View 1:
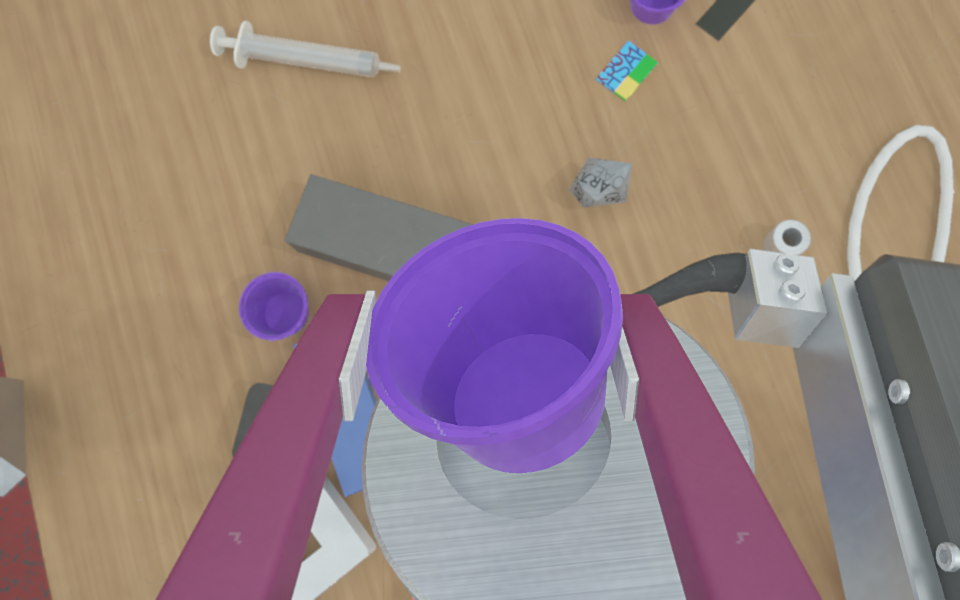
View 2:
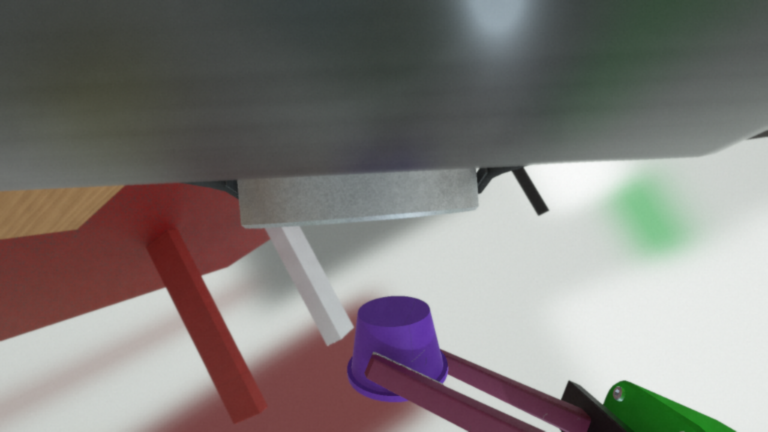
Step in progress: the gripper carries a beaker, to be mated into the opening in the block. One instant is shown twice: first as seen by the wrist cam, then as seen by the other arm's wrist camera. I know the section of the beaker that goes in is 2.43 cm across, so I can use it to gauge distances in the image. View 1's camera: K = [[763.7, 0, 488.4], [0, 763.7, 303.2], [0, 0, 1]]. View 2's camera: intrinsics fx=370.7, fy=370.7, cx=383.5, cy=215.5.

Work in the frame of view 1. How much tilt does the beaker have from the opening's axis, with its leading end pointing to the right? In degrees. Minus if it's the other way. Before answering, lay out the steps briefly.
Leading end at x=526, y=398
20 mm back along its center line: x=491, y=324
If it were straight, that would be at x=514, y=325
The difference has a component of 22.6 px to the left
At about 7.59 px/mm, that's 22.6 / 7.59 = 3.0 mm
Its rear end leans asin(3.0 / 20) = 9° that way, so its leading end points to the right
Final answer: 9
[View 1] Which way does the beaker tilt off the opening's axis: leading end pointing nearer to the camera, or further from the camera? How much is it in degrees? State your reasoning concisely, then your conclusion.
Leading end at x=526, y=398
20 mm back along its center line: x=491, y=324
If it were straight, that would be at x=514, y=325
The difference has a component of 5.9 px further from the camera
At about 6.26 px/mm, that's 5.9 / 6.26 = 0.9 mm
Its rear end leans asin(0.9 / 20) = 3° that way, so its leading end points nearer to the camera
Final answer: 3° nearer
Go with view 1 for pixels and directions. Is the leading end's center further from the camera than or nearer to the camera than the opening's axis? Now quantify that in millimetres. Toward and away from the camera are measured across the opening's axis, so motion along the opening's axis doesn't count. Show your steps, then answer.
View 1: leading end at x=526, y=398, opening at x=522, y=433
View 2: leading end at x=393, y=309, opening at x=359, y=218
Let g be the gap along the axis, d the offset away from view 1's camera, and s the offset to the right in view 1
s ≈ 1.5 mm
In view 1 it looks 5.0 mm out along the axis: 0.44 g + 0.9 d - 0.01 s = 5.0
In view 2 it looks 31.7 mm out along the axis: 1.0 g - 0.01 d + 0.02 s = 31.7
Solving: g = 31.6 mm, d = -9.9 mm
Final answer: 9.9 mm nearer
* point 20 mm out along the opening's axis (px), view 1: x=513, y=382
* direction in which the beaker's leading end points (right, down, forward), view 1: [0.27, 0.58, 0.77]
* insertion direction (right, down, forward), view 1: [0.12, 0.58, 0.81]
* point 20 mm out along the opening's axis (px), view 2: x=363, y=275
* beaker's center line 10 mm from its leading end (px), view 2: x=395, y=337
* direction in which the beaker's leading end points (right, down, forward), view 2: [-0.06, -0.98, -0.18]
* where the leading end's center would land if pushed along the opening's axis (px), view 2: x=386, y=216
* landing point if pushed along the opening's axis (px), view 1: x=539, y=480
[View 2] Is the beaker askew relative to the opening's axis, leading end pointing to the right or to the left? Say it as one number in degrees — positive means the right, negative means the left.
0
